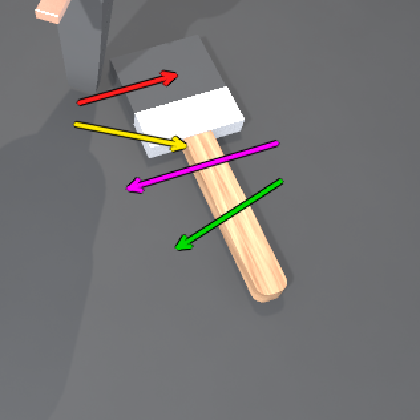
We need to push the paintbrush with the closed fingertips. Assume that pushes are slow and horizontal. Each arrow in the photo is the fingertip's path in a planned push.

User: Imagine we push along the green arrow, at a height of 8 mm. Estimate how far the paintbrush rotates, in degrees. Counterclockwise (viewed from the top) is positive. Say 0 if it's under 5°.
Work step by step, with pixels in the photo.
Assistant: The push goes from (280, 181) to (178, 247).
In the photo, it goes mostly left.
The center of mass is at (193, 132).
The push's line passes below the center of mass.
Pushing left, below the center of mass, turns it clockwise.
Answer: -30
